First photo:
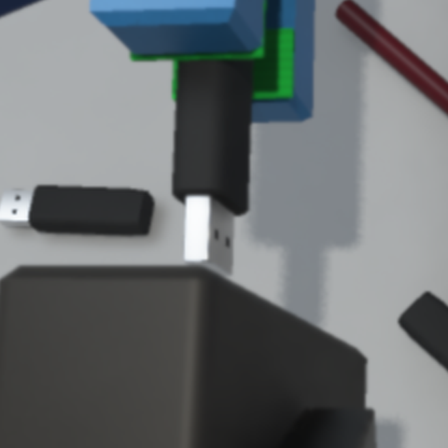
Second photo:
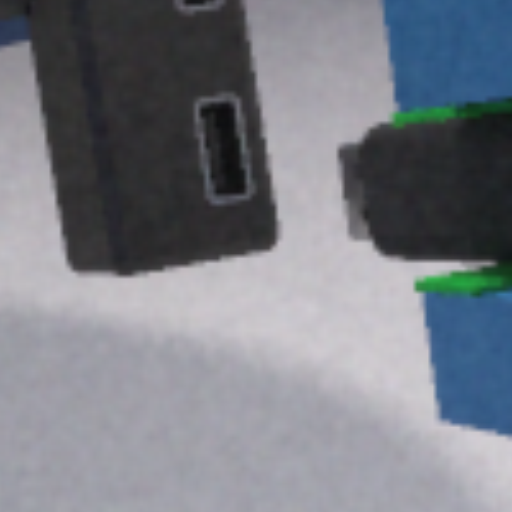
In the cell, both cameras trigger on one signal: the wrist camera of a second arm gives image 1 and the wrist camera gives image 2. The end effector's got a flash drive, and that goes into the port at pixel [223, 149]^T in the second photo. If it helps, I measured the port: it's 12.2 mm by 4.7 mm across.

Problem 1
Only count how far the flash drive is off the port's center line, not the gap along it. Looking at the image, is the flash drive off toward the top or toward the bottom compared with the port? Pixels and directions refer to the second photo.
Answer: It's off toward the bottom of the image.

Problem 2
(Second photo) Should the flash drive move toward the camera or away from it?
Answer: toward
